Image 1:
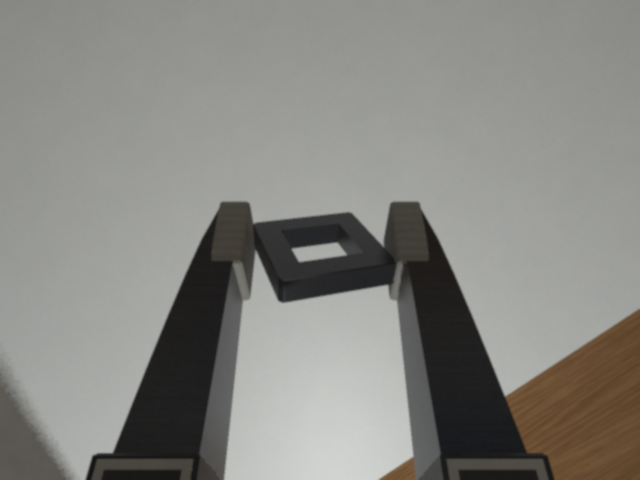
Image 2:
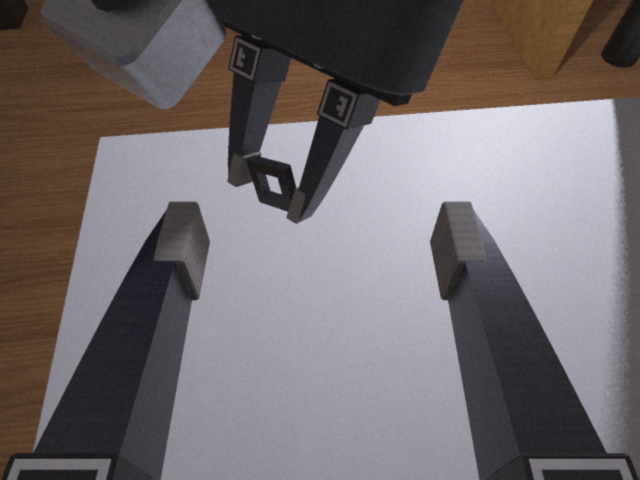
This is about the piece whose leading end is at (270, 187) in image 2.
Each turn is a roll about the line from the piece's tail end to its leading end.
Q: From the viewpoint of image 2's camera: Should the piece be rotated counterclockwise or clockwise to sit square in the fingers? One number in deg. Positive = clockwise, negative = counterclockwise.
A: +19
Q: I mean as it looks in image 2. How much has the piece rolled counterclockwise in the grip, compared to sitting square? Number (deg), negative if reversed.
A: +19
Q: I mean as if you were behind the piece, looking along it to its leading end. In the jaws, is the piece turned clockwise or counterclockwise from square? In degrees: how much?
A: Clockwise, 19°
